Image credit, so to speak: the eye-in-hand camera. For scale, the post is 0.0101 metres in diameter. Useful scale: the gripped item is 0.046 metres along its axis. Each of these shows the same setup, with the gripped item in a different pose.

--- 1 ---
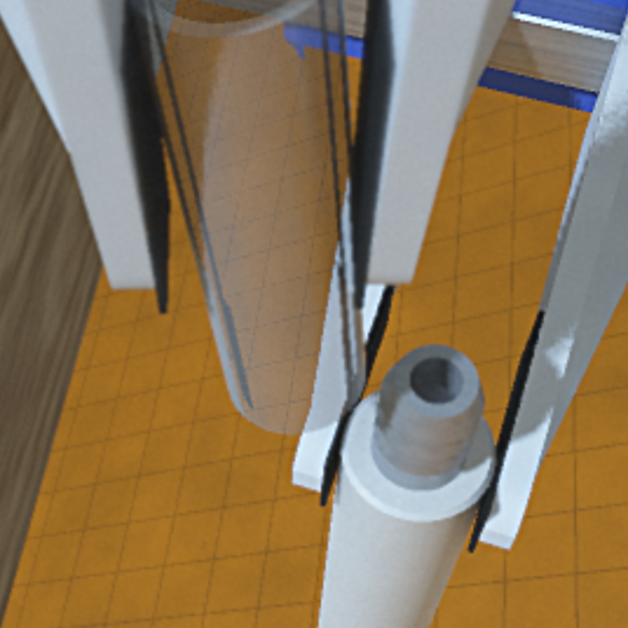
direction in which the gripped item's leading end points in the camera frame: [0.14, 0.49, 0.86]
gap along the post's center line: 2.4 mm

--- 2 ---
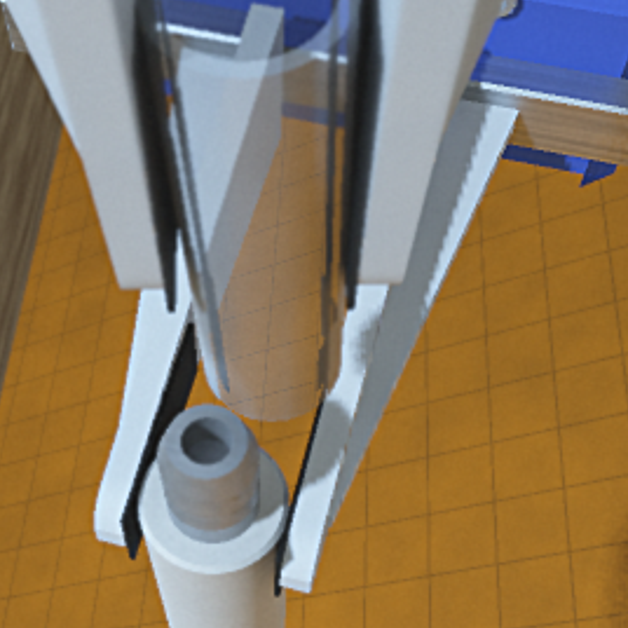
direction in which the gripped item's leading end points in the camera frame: [0.07, 0.41, 0.91]
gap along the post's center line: 5.5 mm

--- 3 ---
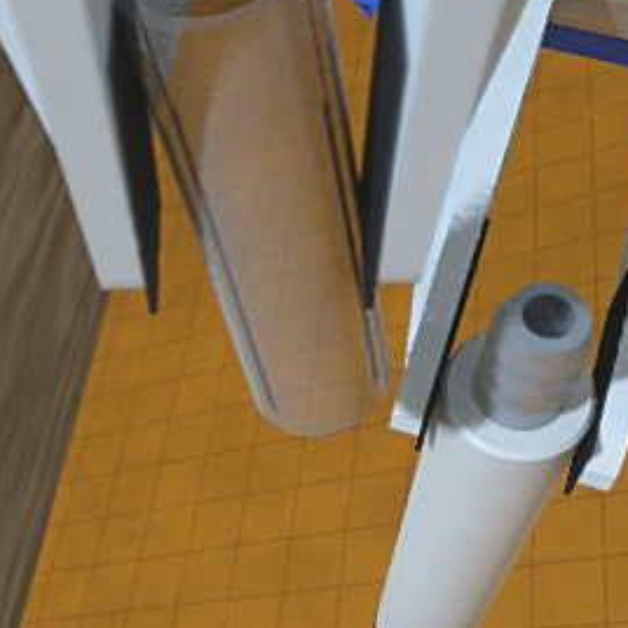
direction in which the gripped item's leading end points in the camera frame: [0.21, 0.51, 0.84]
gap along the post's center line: 1.4 mm

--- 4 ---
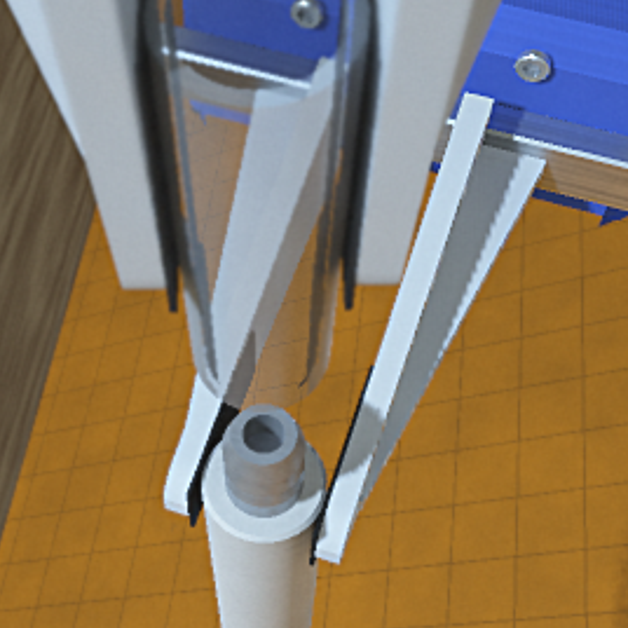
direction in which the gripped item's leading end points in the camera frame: [0.04, 0.35, 0.94]
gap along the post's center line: 28.3 mm

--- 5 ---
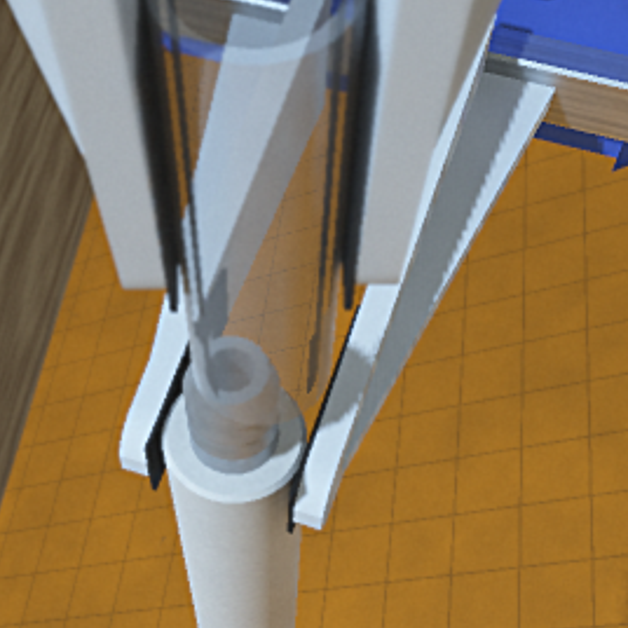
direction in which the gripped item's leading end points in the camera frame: [0.04, 0.43, 0.90]
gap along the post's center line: 7.8 mm

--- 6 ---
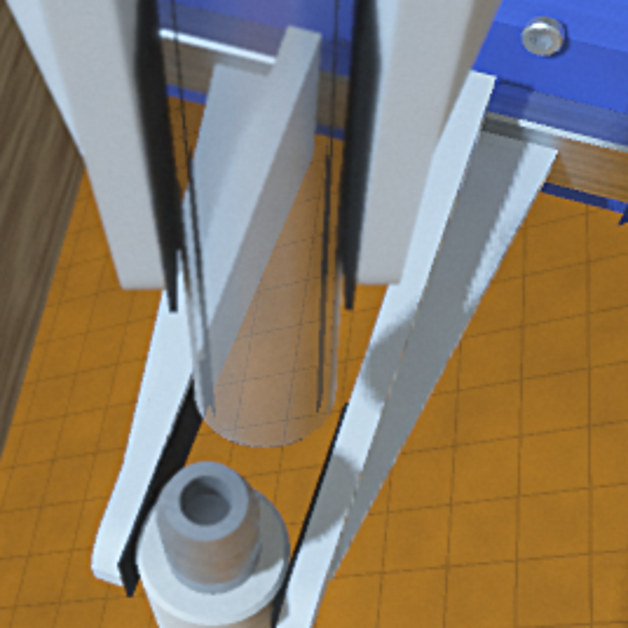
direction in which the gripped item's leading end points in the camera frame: [0.05, 0.58, 0.82]
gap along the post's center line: 6.0 mm

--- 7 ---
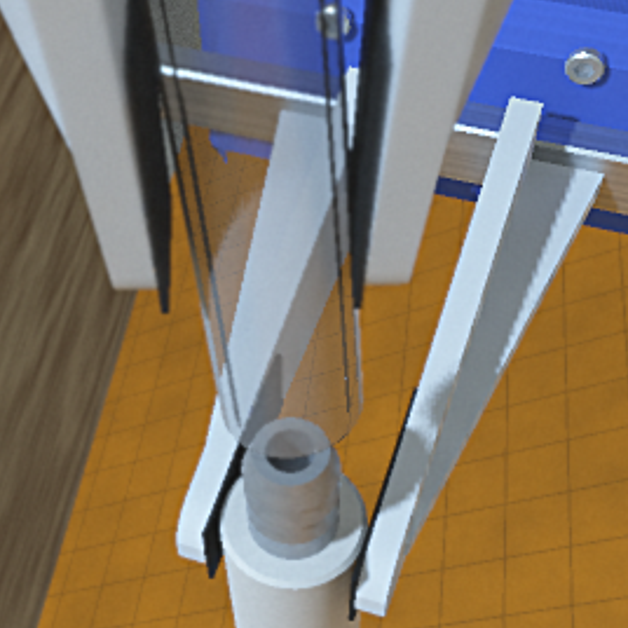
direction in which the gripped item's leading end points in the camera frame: [0.13, 0.64, 0.76]
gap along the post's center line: 10.7 mm

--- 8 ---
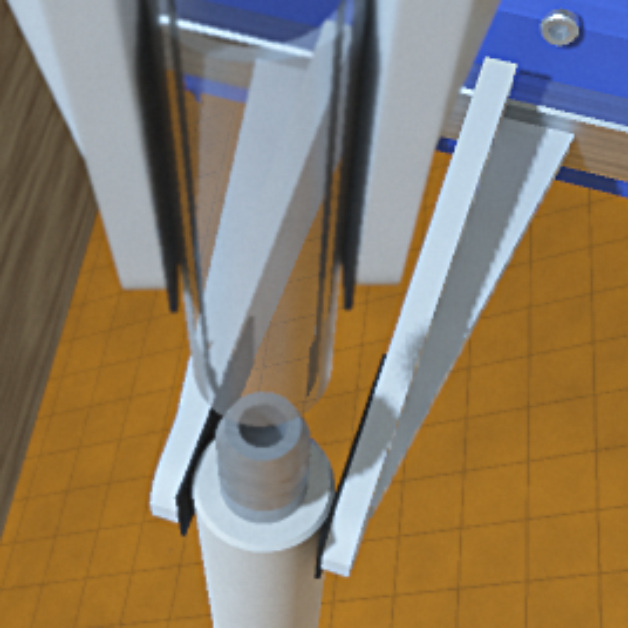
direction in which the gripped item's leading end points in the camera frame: [0.04, 0.44, 0.90]
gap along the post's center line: 12.5 mm
